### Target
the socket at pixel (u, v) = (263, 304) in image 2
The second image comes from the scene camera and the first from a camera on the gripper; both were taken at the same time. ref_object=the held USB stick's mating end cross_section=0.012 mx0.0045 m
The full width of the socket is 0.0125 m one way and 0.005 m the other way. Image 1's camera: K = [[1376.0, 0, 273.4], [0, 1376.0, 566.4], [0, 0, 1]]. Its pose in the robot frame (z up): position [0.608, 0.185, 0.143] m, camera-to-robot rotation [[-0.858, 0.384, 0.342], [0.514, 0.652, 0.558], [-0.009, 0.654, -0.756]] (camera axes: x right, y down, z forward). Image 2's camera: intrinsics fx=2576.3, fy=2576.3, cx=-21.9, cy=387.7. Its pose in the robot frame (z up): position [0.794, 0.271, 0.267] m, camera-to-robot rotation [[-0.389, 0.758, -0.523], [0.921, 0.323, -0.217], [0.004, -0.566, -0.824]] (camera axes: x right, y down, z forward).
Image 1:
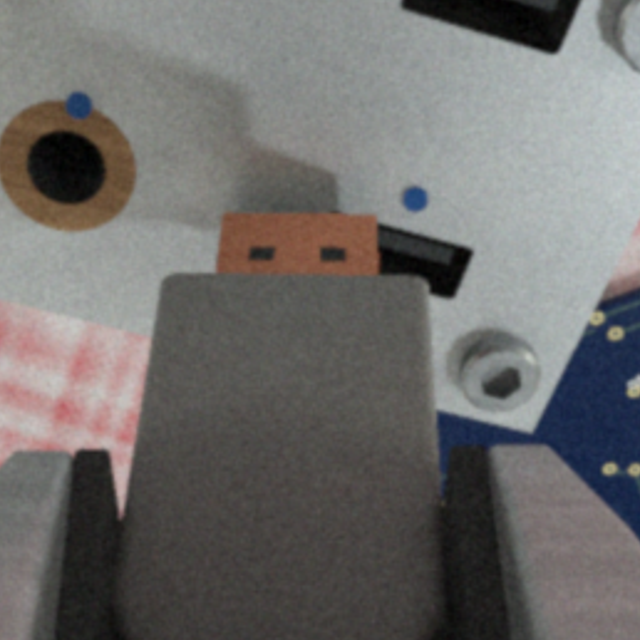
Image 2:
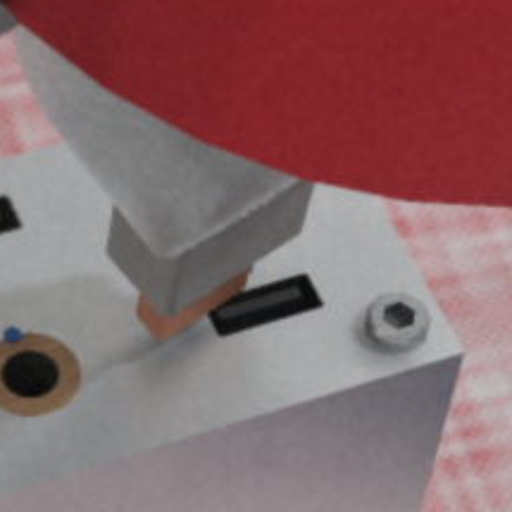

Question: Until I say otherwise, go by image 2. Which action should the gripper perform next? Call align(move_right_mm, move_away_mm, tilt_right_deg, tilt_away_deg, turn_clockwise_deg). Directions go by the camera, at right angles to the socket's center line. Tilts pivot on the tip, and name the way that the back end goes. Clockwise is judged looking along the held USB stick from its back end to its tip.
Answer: align(7.8, 3.2, -3, 6, 17)
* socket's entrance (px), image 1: (393, 256)
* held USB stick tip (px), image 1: (299, 236)
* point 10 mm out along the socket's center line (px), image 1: (400, 319)
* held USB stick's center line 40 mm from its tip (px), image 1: (279, 623)
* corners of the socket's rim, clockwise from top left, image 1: (329, 209), (475, 249), (453, 301), (311, 263)
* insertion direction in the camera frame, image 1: [0.01, -0.65, 0.76]
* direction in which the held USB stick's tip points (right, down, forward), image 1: [0.04, -0.73, 0.68]
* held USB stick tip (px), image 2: (190, 301)
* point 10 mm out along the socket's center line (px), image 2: (272, 248)
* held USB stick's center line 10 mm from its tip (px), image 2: (201, 252)
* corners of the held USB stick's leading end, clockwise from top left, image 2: (133, 314), (220, 258), (246, 288), (160, 344)
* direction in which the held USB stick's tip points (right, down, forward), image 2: [-0.04, 0.48, 0.88]
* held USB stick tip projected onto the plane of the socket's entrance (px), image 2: (188, 318)
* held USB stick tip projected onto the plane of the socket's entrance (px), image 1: (299, 218)
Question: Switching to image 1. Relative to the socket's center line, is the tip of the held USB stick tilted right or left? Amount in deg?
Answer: right, 2°
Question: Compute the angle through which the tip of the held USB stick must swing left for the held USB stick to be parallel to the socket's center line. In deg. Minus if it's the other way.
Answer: 2
